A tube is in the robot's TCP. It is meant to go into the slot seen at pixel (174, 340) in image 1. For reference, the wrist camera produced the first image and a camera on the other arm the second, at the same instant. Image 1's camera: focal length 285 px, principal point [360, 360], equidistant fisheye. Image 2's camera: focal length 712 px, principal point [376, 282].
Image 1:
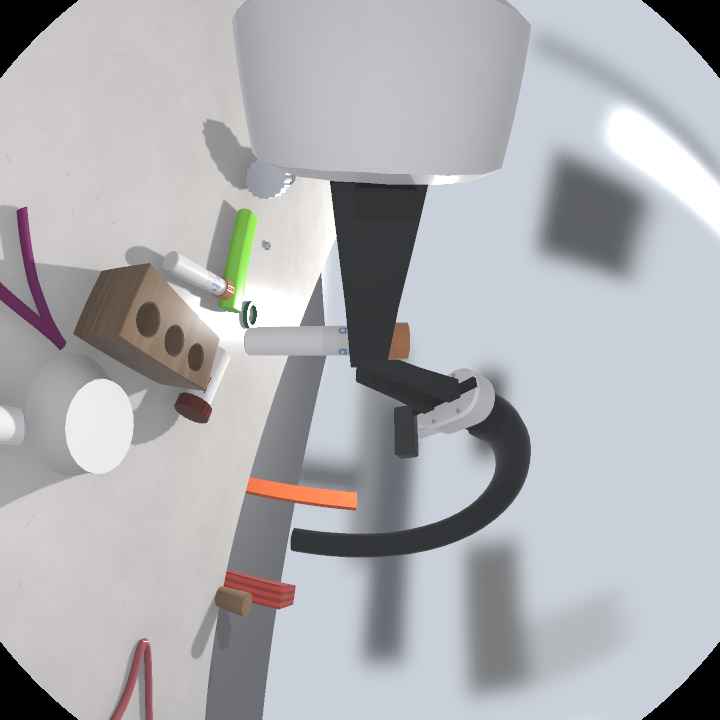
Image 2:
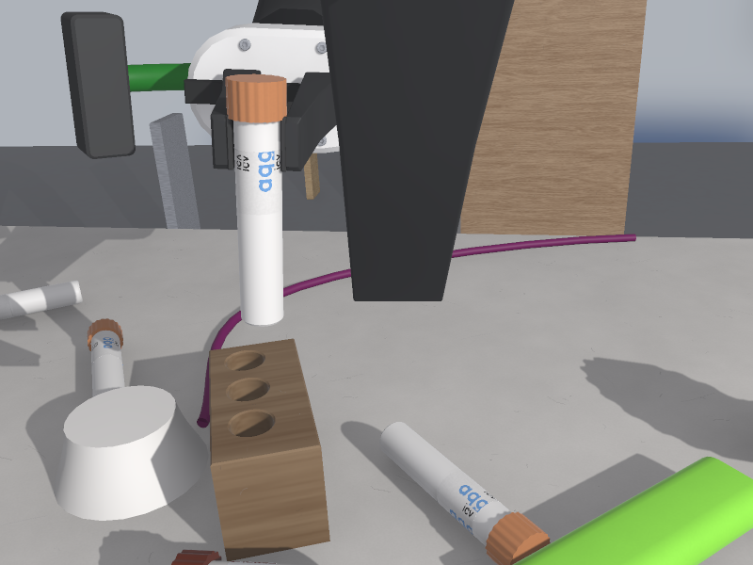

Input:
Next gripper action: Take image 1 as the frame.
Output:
Swing the tube's tail end 4 degrees toward the bottom of the picture and 3 degrees nearer to the camera, pivoting on its leading end. Shift the tube 2.2 mm toward the bottom of the picture and 17.6 mm nearer to the camera. Then slide it straight in.
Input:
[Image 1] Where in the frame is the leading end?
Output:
[248, 341]
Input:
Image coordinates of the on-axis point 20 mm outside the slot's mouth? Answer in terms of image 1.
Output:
[203, 342]
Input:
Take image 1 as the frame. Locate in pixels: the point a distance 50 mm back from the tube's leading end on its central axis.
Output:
[340, 340]
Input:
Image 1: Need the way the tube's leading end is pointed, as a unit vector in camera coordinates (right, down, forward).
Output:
[-1.00, 0.00, 0.00]
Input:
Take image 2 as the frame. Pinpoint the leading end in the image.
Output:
[262, 318]
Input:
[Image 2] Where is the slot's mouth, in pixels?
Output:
[248, 389]
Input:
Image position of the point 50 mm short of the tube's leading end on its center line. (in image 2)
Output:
[258, 183]
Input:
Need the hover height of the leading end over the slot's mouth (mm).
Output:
37.9 mm
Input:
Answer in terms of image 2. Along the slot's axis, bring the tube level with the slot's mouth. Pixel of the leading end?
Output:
[273, 406]
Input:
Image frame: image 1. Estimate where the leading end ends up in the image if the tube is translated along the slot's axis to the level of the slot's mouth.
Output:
[193, 338]
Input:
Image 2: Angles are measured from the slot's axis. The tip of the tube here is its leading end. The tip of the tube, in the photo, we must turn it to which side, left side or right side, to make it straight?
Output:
right
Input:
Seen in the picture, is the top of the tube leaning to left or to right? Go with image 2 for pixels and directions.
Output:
right
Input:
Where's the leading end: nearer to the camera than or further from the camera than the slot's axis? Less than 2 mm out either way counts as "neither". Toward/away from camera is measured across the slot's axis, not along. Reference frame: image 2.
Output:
nearer
